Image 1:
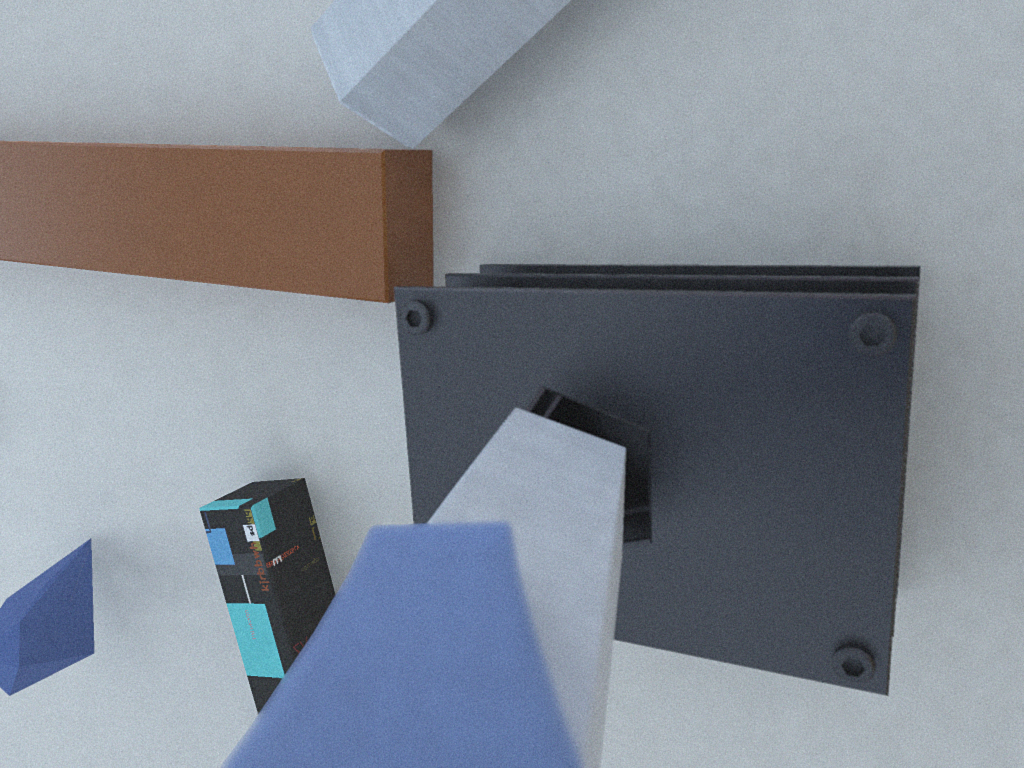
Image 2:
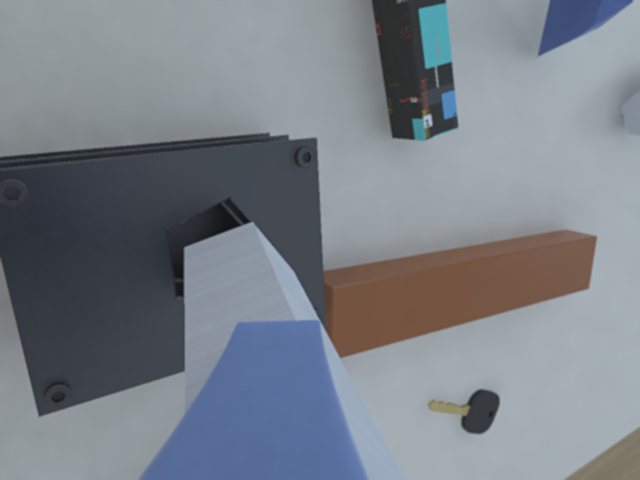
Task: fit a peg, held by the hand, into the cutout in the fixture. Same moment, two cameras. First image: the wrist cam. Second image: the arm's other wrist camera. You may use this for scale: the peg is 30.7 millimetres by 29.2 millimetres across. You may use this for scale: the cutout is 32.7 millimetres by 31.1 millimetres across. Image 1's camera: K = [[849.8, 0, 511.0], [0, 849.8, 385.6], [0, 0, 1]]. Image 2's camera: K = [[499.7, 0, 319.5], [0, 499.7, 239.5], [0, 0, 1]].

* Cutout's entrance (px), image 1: (573, 478)
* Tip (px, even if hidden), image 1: (545, 496)
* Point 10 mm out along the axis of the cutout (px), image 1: (552, 498)
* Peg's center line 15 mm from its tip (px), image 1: (532, 528)
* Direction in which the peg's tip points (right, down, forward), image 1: [0.17, -0.20, 0.97]
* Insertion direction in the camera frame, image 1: [0.43, -0.24, 0.87]
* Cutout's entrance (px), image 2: (219, 255)
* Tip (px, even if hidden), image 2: (235, 274)
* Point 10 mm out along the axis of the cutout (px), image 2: (231, 263)
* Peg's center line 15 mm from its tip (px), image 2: (241, 297)
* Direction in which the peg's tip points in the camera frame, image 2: [-0.25, -0.32, 0.91]
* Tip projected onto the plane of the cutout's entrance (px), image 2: (218, 261)
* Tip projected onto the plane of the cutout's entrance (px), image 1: (576, 469)
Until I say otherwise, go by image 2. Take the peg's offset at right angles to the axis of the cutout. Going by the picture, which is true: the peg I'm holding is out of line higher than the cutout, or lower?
lower
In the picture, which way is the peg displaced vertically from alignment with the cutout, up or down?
Down
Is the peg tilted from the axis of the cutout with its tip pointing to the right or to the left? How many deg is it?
Right, 16.2 degrees
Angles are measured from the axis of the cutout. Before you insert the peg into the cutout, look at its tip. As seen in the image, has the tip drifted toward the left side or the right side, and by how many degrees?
The right side, 16.2 degrees
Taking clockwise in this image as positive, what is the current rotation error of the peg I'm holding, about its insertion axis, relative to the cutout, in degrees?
+2.3°
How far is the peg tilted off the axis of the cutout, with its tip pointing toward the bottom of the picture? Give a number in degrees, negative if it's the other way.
-4.1
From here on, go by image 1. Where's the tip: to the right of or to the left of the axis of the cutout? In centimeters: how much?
Right, 0.05 cm
